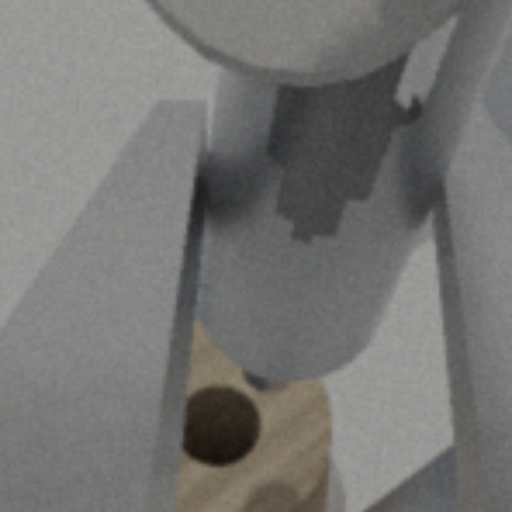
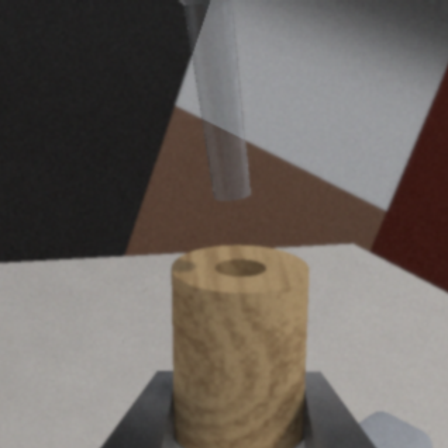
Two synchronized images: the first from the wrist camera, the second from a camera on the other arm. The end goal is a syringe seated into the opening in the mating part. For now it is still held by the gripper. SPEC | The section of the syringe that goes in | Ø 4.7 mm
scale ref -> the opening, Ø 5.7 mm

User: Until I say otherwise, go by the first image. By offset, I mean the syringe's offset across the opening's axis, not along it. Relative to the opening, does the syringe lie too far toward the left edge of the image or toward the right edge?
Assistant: It lies too far toward the right edge.
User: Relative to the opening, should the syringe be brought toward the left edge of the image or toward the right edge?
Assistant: It should be brought toward the left edge.
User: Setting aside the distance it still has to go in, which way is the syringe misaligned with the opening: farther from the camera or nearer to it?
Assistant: Farther
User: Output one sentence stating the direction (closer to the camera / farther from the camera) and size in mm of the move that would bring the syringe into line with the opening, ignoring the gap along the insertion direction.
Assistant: Move it 1.1 mm closer to the camera.
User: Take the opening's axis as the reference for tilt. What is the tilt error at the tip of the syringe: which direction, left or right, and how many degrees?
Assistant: Left, 3°
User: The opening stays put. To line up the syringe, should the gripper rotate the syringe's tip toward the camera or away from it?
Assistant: Rotate the tip 7° toward the camera.
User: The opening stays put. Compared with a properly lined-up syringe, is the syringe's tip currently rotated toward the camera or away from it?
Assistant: The tip is rotated 7° away from the camera.
